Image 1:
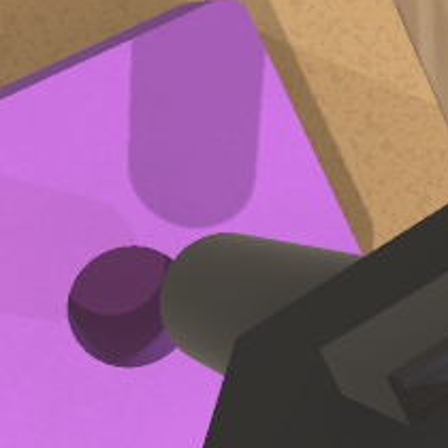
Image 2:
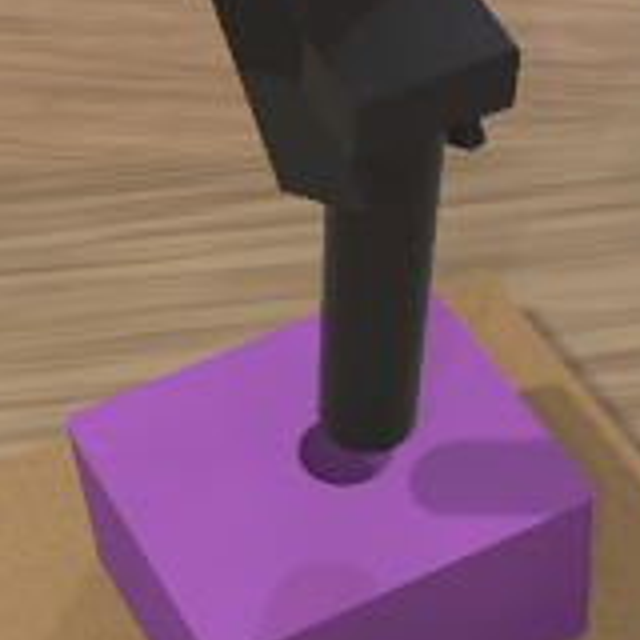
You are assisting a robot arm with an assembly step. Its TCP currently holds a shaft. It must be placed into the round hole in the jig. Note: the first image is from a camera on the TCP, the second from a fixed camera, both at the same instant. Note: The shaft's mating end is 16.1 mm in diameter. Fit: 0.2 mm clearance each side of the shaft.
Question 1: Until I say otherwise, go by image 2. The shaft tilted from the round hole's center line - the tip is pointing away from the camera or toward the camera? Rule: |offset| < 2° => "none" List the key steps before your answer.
Tip at (367, 412)
50 mm back along its center line: (382, 201)
If it were straight, that would be at (346, 172)
The difference has a component of 28.8 px toward the camera
At about 4.7 px/mm, that's 28.8 / 4.7 = 6.1 mm
Its tail end leans asin(6.1 / 50) = 7° that way, so its tip points away from the camera
Final answer: Away
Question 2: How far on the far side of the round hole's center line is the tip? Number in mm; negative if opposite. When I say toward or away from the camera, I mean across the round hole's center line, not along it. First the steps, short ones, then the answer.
Image 2: tip at (367, 412), round hole at (345, 449)
Image 1: tip at (226, 299), round hole at (131, 307)
Let g be the gap along the axis, d the offset away from image 2's camera, and s the offset to the right in image 2
s ≈ 4.0 mm
In image 2 it looks 5.4 mm out along the axis: 0.67 g + 0.74 d - 0.01 s = 5.4
In image 1 it looks 10.3 mm across the axis (right is positive): -0.94 d + 0.35 s = 10.3
Solving: g = 18.6 mm, d = -9.5 mm
Final answer: -9.5
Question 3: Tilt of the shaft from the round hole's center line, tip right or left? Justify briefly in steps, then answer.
Tip at (367, 412)
50 mm back along its center line: (382, 201)
If it were straight, that would be at (346, 172)
The difference has a component of 32.7 px right
At about 7.07 px/mm, that's 32.7 / 7.07 = 4.6 mm
Its tail end leans asin(4.6 / 50) = 5° that way, so its tip points left
Final answer: Left
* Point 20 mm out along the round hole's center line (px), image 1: (148, 343)
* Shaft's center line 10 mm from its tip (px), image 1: (251, 308)
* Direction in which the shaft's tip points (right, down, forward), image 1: [-0.43, -0.04, 0.90]
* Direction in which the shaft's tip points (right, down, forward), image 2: [-0.07, 0.54, 0.84]
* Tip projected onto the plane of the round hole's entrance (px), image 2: (373, 489)
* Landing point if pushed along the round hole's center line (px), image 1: (203, 271)
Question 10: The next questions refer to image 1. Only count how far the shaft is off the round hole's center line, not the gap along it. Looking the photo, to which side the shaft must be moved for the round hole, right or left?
Left
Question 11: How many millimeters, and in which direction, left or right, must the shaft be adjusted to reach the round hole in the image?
9.5 mm, left
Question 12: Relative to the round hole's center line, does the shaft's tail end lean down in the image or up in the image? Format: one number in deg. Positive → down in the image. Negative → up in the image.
-5
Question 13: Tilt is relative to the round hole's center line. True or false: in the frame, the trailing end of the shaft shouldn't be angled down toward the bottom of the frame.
False
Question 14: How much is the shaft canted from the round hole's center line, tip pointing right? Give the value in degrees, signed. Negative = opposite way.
-7
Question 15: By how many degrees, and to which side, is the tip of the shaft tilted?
7° to the left
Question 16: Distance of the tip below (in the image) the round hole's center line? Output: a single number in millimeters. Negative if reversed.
-4.2
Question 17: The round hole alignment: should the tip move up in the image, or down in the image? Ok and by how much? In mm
Down, 4.2 mm
